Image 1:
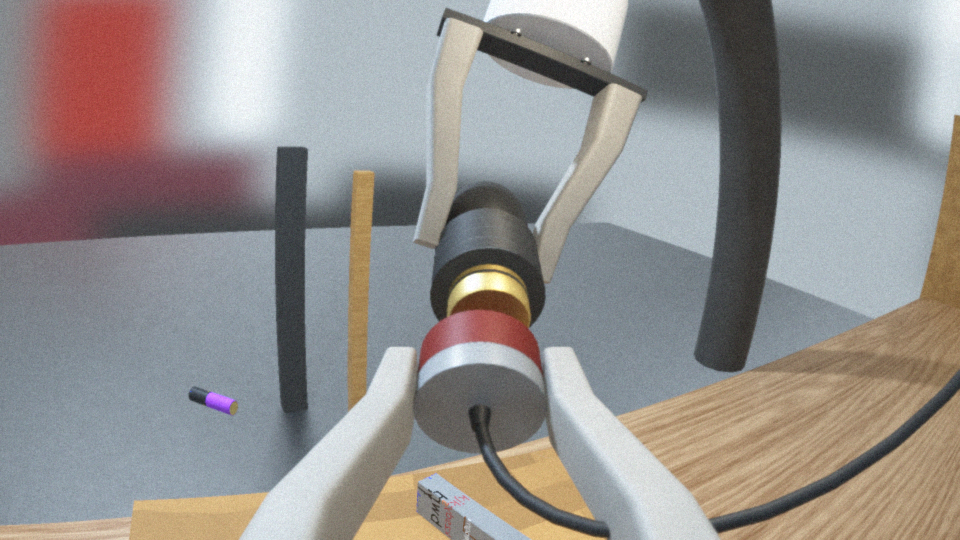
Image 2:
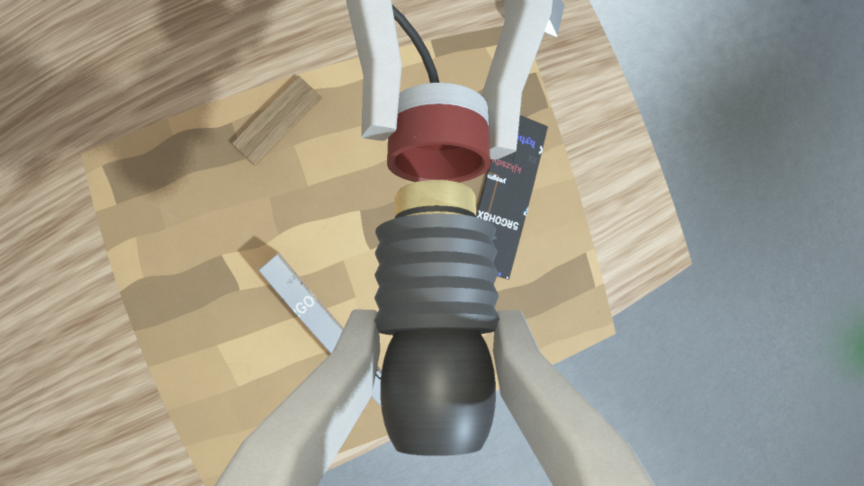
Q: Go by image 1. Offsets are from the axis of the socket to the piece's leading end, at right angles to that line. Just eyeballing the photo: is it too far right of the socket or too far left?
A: It's too far right.
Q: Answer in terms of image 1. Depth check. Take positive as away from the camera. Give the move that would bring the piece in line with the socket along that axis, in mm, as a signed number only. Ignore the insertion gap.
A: +4.0
